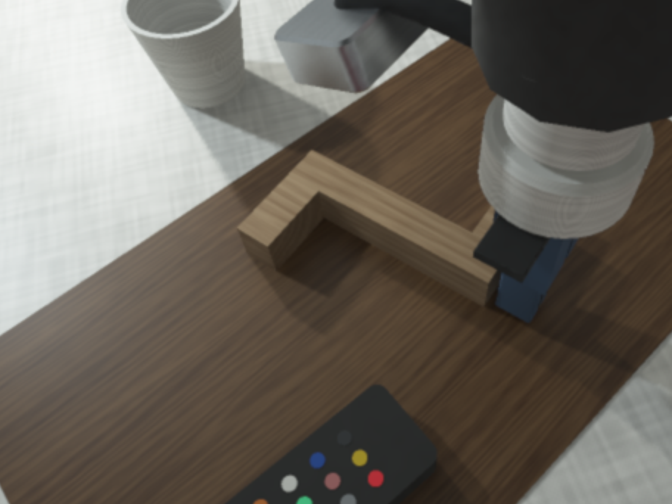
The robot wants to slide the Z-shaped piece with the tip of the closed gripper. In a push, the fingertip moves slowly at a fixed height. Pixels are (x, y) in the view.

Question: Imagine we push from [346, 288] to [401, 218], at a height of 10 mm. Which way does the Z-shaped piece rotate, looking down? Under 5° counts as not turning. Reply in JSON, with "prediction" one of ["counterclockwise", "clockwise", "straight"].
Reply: {"prediction": "straight"}
